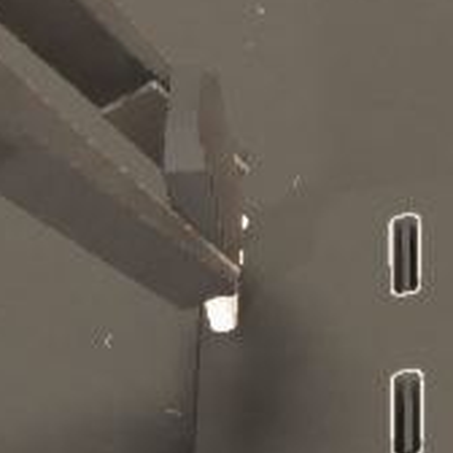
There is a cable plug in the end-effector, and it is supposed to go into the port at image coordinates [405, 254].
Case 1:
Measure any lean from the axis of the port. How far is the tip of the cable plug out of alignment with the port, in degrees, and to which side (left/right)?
4.5 degrees, left
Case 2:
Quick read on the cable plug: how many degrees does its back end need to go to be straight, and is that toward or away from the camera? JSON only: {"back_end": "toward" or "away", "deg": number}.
{"back_end": "away", "deg": 4.4}
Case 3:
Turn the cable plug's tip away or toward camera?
toward
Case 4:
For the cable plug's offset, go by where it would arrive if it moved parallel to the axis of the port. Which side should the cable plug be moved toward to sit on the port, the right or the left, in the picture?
right
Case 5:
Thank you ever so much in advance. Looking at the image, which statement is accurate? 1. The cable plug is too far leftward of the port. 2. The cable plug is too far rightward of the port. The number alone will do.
1
